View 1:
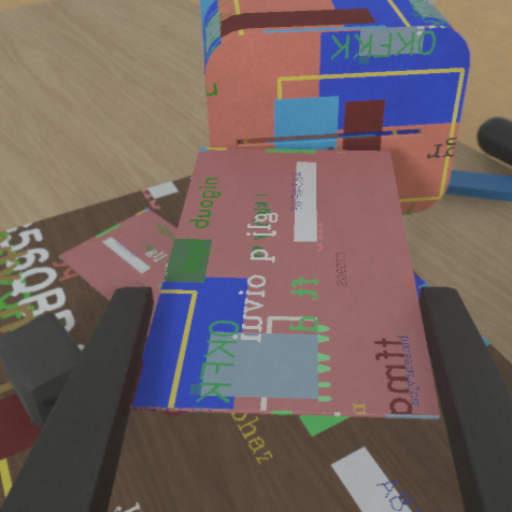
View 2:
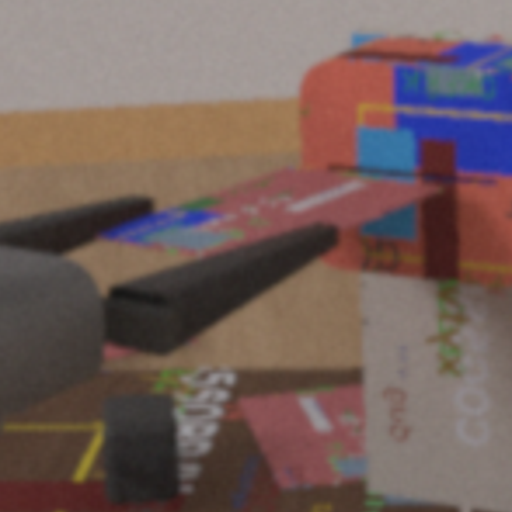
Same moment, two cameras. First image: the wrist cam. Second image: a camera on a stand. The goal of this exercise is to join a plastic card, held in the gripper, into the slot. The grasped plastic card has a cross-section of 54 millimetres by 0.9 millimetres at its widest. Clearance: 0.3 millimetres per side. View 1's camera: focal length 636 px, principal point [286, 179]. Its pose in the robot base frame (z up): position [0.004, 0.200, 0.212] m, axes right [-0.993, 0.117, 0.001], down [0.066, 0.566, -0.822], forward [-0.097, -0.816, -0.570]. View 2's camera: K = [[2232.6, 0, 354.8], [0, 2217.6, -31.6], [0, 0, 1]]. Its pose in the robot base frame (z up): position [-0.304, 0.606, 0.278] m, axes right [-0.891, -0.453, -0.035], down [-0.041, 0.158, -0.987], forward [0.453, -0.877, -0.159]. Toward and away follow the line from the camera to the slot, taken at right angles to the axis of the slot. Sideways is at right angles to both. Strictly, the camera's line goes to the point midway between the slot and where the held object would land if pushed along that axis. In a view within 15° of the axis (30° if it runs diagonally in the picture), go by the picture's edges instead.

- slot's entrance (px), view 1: [331, 137]
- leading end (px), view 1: [294, 150]
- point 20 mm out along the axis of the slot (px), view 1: [344, 175]
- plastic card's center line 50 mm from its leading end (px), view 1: [289, 270]
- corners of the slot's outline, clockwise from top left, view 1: [240, 140], [419, 130], [418, 134], [240, 145]
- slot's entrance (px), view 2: [409, 175]
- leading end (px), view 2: [365, 177]
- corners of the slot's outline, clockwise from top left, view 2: [328, 165], [493, 180], [493, 186], [328, 170]
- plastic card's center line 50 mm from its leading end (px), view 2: [258, 218]
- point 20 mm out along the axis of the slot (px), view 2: [378, 192]
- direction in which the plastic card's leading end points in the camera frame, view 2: [0.58, -0.15, 0.80]
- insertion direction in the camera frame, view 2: [0.45, -0.16, 0.88]
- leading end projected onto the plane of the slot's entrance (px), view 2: [373, 172]
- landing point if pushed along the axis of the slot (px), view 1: [292, 140]
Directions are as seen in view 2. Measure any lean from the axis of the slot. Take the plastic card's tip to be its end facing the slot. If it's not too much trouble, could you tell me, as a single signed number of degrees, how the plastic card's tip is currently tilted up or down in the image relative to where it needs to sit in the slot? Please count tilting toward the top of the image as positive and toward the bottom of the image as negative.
-4.4°
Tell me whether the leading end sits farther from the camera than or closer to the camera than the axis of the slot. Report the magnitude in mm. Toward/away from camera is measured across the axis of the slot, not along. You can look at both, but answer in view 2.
farther, 10 mm
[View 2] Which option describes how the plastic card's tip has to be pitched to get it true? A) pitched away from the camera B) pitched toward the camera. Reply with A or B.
A
